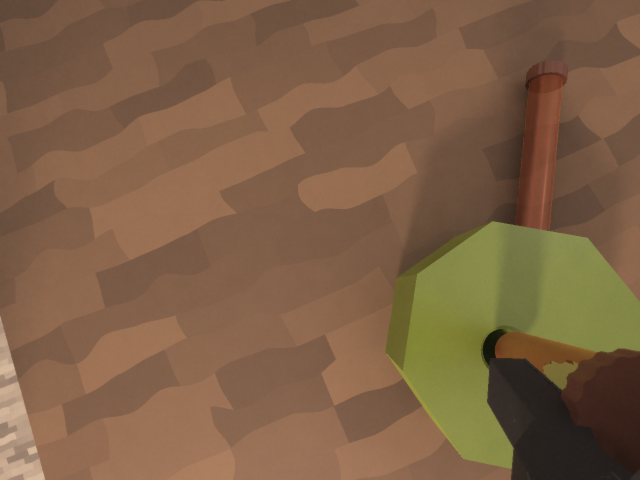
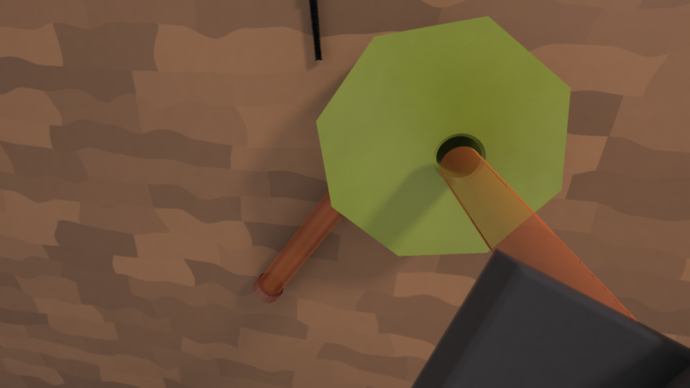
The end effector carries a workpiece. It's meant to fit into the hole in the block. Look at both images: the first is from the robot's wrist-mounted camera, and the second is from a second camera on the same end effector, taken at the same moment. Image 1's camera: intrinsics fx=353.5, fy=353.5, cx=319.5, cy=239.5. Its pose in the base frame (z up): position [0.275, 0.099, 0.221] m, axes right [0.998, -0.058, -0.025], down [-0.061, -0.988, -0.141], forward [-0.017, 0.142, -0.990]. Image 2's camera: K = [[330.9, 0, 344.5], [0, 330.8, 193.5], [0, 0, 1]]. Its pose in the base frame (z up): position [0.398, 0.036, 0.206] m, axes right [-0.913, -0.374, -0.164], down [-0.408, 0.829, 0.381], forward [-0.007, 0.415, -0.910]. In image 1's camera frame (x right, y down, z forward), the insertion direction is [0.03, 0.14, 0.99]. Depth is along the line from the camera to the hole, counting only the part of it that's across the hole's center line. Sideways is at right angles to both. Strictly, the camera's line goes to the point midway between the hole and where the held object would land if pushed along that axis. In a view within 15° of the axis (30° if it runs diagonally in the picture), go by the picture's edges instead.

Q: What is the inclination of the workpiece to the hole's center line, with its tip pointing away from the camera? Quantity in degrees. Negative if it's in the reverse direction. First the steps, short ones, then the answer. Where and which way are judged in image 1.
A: If it were straight, the workpiece would be seen about 28° from end-on
It's seen about 11° from end-on
Its tail end leans 28 - 11 = 17° closer to the camera, so its tip points farther from the camera
Answer: 17
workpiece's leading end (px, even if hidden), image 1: (517,352)
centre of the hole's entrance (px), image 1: (506,351)
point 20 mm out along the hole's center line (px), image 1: (531,360)
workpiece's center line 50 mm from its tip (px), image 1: (550,370)
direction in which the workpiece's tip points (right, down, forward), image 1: [0.32, 0.19, 0.93]
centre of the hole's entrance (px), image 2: (459,158)
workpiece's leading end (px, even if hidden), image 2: (458,164)
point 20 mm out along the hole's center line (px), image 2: (466,172)
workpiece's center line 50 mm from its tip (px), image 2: (516,237)
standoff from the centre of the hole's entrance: 7.7 mm
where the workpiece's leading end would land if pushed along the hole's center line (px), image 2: (456,159)
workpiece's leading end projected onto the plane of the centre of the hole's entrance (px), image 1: (508,349)
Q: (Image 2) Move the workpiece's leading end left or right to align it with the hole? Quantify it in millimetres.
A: right, 1.2 mm
